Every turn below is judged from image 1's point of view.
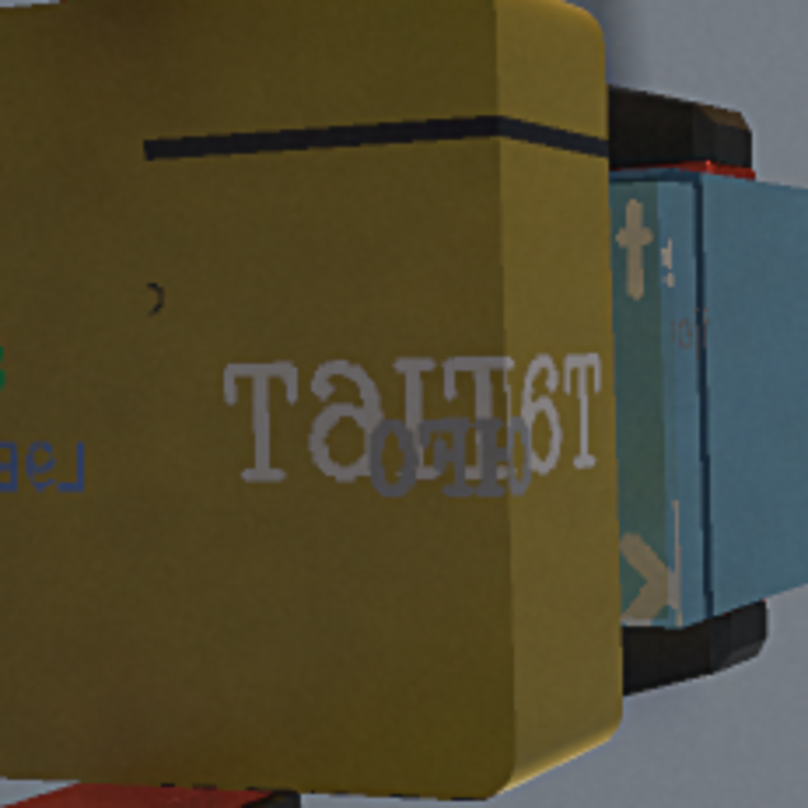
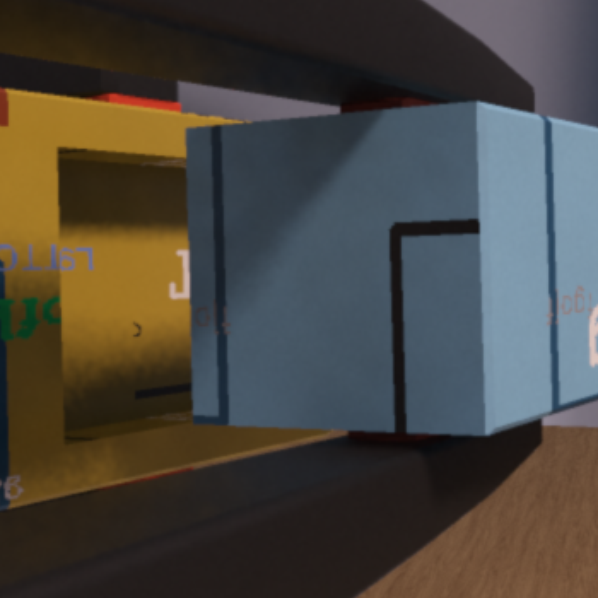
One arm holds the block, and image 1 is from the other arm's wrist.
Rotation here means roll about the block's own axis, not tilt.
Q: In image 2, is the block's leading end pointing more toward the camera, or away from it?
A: away
